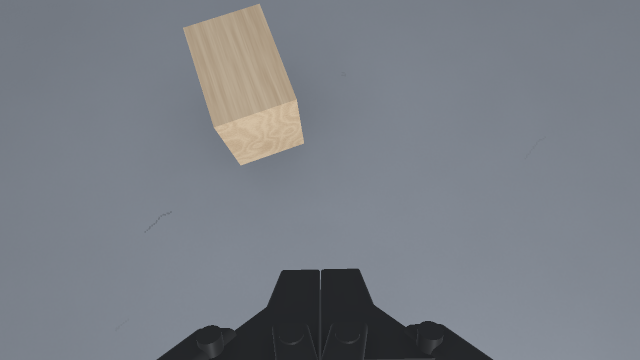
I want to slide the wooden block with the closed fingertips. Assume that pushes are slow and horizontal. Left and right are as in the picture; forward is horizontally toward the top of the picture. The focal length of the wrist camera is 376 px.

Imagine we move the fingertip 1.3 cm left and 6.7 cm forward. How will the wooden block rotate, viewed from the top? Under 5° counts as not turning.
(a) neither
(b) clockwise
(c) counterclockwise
c
